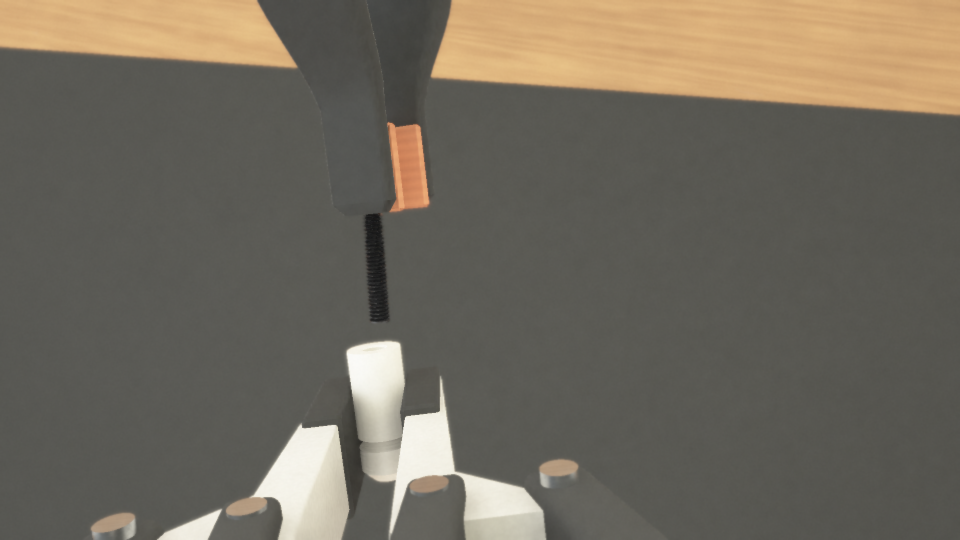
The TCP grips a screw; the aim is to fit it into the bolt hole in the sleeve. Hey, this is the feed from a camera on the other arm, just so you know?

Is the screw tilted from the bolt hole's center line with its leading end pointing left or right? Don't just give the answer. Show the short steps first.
Leading end at (379, 321)
10 mm back along its center line: (376, 267)
If it were straight, that would be at (373, 268)
The difference has a component of 3.1 px right
At about 5.54 px/mm, that's 3.1 / 5.54 = 0.6 mm
Its rear end leans asin(0.6 / 10) = 3° that way, so its leading end points left
=> Left

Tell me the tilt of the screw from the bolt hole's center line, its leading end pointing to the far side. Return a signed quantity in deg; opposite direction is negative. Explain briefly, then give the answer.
If it were straight, the screw would be seen about 80° from end-on
It's seen about 80° from end-on
Its rear end leans 80 - 80 = 0°
=> 0

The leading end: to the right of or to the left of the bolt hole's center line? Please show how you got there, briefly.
Leading end at (379, 321), bolt hole at (373, 347)
Gap along the axis ≈ 4.1 mm
Pushed straight in, it lands at (382, 343)
Its miss has a component of 9.5 px right
Scale that way ≈ 5.55 px/mm
Offset = 9.5 / 5.55 = 1.7 mm
=> Right

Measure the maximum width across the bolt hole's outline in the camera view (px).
24

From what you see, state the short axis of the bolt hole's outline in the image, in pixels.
5

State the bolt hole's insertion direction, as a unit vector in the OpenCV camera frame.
[0.11, 0.99, 0.11]

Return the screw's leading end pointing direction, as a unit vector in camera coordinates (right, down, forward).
[0.05, 0.99, 0.12]

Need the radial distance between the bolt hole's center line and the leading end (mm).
3.4
